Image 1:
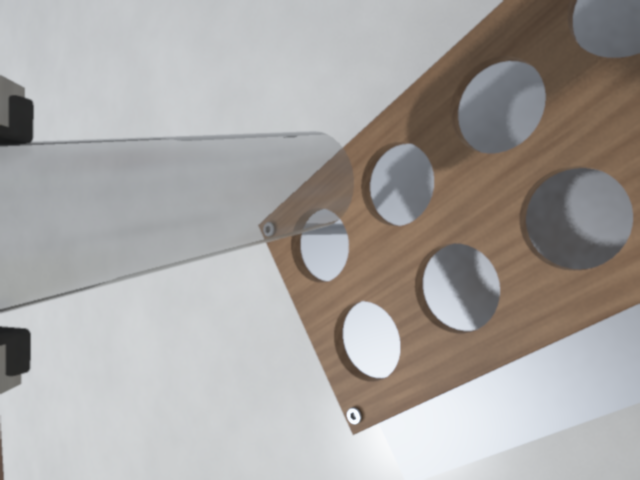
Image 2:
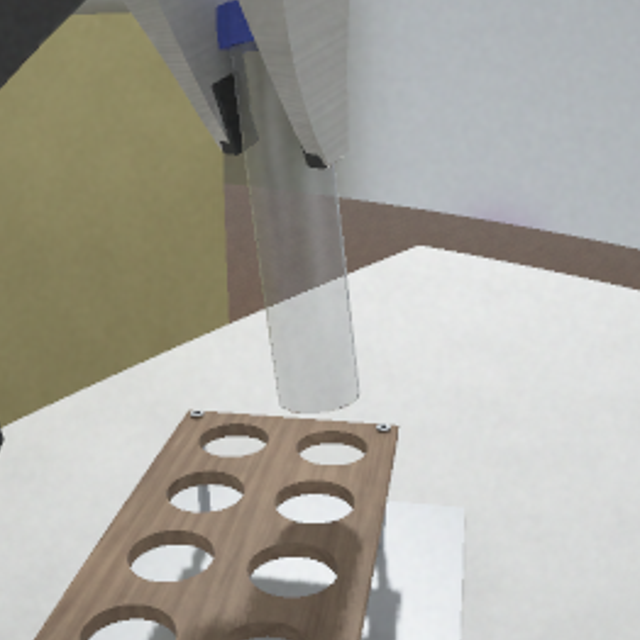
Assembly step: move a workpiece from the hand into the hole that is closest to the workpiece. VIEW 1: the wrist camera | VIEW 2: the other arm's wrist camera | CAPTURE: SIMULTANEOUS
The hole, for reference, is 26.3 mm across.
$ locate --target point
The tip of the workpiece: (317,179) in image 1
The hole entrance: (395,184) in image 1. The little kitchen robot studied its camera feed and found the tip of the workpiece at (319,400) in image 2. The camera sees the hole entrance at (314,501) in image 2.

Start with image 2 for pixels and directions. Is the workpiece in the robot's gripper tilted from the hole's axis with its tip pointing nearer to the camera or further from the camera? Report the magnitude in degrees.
Nearer, 7 degrees

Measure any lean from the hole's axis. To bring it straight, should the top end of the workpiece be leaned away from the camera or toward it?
Lean it 7 degrees toward the camera.

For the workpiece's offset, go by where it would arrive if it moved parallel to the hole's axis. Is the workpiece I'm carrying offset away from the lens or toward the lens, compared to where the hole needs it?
It's offset away from the lens.

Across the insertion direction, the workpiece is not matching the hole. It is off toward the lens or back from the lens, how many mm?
Back from the lens, 3.2 mm.

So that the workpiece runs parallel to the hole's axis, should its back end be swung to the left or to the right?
Right

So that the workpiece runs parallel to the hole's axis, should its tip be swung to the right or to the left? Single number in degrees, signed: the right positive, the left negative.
-7
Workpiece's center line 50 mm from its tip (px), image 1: (153,204)
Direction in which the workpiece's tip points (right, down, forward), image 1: [0.62, -0.18, 0.76]
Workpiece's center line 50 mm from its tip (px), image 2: (299,241)
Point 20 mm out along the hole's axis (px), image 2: (314,447)
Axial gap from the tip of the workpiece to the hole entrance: 34.7 mm
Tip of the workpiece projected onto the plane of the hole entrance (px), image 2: (319,495)
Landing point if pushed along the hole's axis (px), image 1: (386,187)
